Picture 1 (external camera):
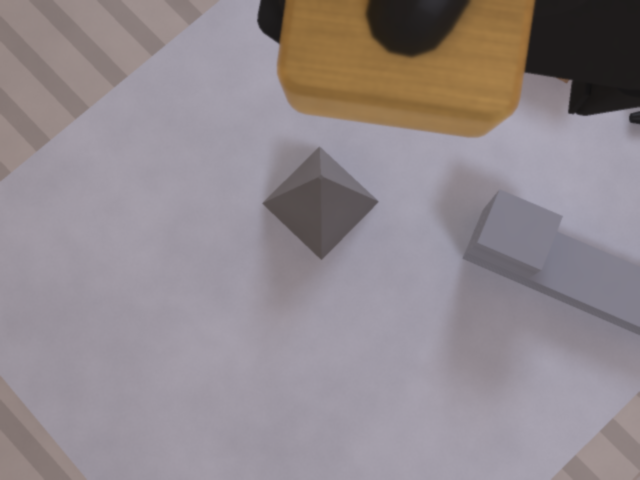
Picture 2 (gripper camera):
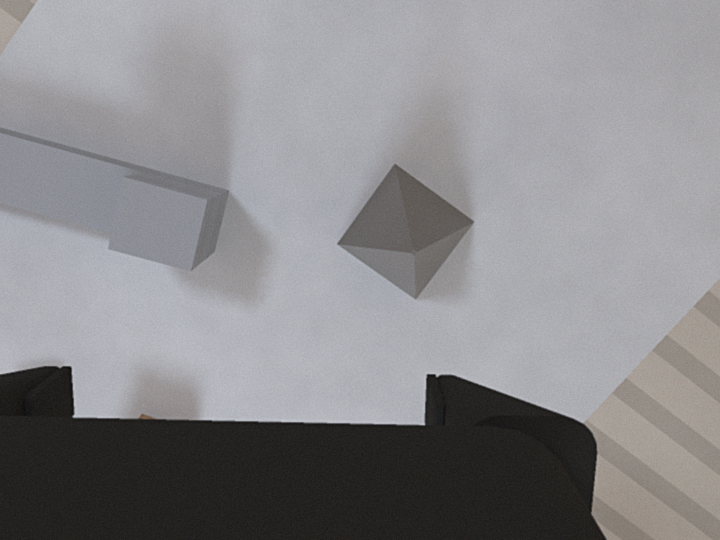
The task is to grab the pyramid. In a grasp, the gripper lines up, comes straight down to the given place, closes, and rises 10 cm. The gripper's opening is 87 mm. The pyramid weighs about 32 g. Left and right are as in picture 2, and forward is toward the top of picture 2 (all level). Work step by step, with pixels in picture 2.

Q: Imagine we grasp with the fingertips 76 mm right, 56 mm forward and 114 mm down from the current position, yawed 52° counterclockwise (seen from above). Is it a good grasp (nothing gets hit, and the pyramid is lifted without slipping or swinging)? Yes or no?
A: Open fingertips: (412, 236) and (558, 63)
Their height above the table: 33 mm
Way in: a finger hits the pyramid at (417, 251).
Answer: No
